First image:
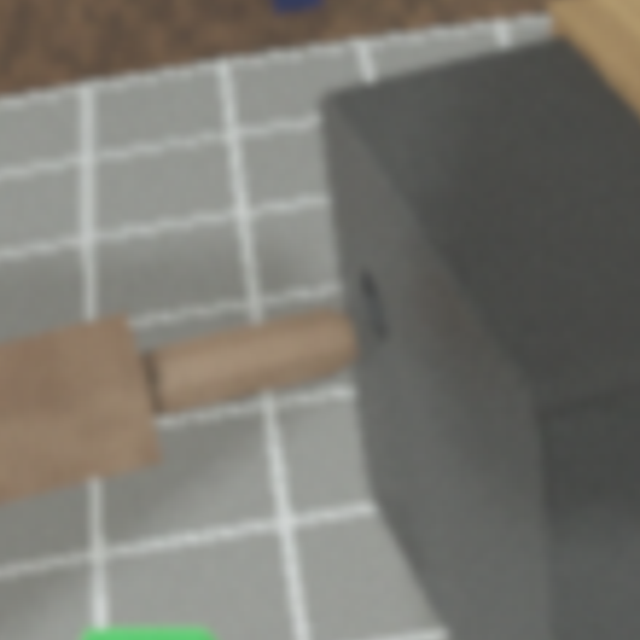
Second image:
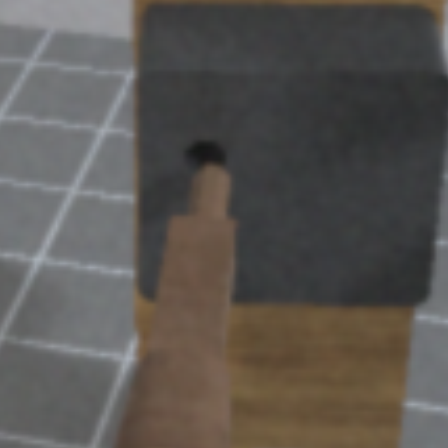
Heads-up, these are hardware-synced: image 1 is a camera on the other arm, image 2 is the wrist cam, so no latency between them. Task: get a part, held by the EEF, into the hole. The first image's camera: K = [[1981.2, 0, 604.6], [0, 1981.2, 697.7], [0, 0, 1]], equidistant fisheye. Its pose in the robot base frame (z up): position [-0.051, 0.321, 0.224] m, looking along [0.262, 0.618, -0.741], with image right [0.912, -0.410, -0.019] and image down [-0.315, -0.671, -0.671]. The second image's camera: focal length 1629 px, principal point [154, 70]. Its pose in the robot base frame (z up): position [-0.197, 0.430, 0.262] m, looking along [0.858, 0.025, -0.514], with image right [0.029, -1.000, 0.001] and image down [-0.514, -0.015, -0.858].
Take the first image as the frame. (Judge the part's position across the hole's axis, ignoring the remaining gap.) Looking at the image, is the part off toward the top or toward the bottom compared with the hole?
It's off toward the bottom of the image.
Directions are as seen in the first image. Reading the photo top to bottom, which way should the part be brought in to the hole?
Toward the top
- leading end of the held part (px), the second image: [212, 175]
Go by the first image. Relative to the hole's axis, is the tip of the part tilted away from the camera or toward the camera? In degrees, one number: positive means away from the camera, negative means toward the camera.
-4
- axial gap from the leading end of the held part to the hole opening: 2.1 mm
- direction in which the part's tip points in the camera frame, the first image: [0.94, -0.25, 0.21]
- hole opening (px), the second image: [205, 157]
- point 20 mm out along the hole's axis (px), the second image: [204, 250]
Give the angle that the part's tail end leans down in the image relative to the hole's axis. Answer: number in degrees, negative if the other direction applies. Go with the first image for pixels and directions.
-3
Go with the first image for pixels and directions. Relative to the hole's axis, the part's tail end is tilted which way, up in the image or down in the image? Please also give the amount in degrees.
up, 3 deg
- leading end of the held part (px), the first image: [351, 336]
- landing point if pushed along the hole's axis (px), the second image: [212, 165]
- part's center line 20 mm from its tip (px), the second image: [199, 268]
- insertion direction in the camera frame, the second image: [0.03, -0.51, 0.86]
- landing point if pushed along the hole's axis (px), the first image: [380, 328]
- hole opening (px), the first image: [373, 305]
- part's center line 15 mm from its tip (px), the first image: [139, 388]
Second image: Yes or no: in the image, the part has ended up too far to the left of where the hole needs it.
No
